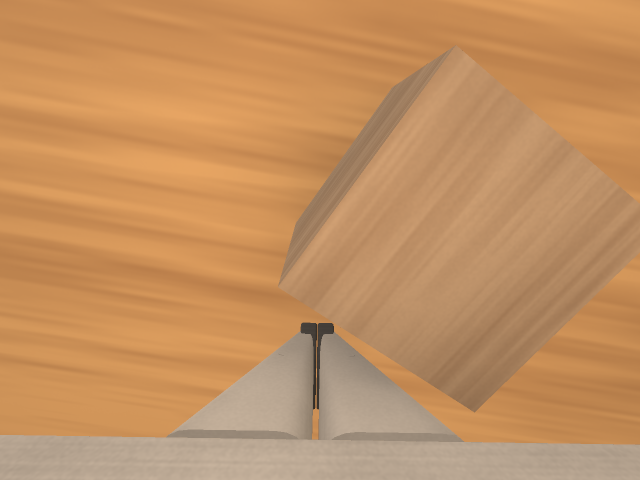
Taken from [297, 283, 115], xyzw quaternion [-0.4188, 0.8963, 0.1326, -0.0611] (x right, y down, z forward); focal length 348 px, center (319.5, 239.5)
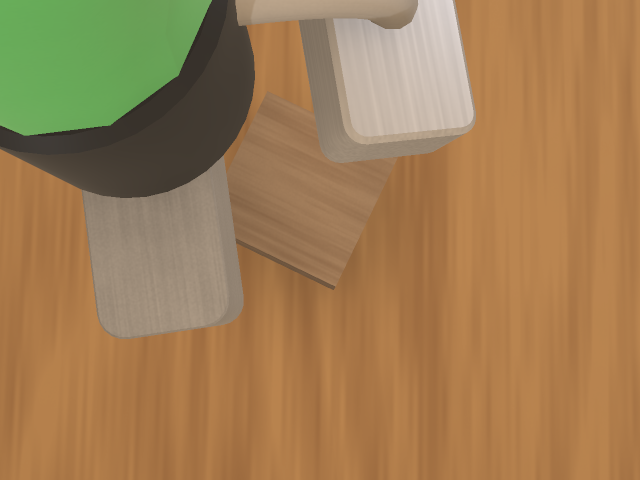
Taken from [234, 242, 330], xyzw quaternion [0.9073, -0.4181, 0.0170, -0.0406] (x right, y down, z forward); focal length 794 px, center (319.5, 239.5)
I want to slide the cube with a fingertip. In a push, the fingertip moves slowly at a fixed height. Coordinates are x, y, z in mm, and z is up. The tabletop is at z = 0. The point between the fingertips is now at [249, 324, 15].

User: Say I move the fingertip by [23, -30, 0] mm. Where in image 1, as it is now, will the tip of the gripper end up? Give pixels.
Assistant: [345, 227]

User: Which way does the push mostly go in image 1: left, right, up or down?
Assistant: up

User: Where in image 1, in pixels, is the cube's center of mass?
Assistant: [426, 224]

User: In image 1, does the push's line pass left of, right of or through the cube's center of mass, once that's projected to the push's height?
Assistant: Left of it

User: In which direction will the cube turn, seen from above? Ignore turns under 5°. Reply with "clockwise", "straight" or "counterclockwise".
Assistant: clockwise

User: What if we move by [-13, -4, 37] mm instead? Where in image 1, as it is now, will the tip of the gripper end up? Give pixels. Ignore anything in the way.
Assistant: [366, 452]

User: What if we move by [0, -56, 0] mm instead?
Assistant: [459, 233]
